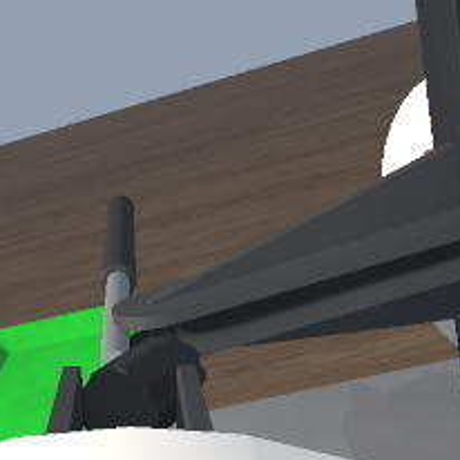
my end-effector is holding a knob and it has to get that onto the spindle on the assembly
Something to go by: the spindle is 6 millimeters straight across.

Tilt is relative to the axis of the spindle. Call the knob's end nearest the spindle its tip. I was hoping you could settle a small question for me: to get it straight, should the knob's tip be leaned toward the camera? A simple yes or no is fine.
Yes

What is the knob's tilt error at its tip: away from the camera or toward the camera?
The tip is off by 3° away from the camera.

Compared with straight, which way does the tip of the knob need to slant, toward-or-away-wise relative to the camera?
Toward the camera

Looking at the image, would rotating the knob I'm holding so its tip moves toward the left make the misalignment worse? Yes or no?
No

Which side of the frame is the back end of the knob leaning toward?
Left

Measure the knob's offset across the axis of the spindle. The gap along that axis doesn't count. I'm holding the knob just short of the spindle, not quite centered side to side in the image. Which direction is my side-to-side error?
Rightward.

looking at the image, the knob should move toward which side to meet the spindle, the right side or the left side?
the left side
